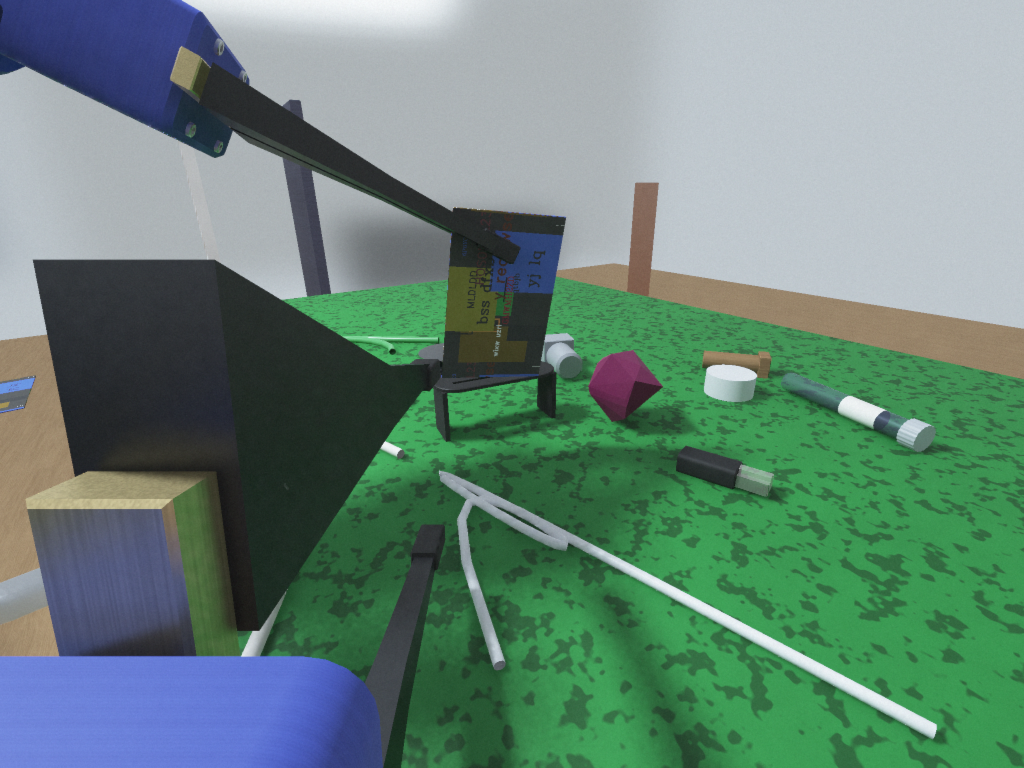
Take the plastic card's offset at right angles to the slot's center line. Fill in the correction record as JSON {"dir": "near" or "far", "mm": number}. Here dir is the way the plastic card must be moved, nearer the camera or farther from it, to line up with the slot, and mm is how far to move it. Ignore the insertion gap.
{"dir": "far", "mm": 37.7}
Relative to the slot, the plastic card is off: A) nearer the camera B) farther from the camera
A
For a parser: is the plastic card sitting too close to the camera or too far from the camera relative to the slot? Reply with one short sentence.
It is too close to the camera.
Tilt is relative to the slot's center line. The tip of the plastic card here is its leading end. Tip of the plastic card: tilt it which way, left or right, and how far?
8° to the right
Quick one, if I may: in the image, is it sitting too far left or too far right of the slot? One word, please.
left
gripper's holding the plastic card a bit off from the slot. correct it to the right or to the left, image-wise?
to the right
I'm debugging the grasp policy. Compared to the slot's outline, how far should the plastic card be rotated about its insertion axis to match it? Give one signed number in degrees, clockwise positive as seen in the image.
-8°
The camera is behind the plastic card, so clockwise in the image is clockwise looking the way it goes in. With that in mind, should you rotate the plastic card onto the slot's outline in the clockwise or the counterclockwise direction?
Rotate it in the counterclockwise direction.
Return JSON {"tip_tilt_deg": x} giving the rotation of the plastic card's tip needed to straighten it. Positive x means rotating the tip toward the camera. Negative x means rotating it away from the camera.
{"tip_tilt_deg": 7}
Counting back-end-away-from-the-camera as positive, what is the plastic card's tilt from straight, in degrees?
-7 degrees
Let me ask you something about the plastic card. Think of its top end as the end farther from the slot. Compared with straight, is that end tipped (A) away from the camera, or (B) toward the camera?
B
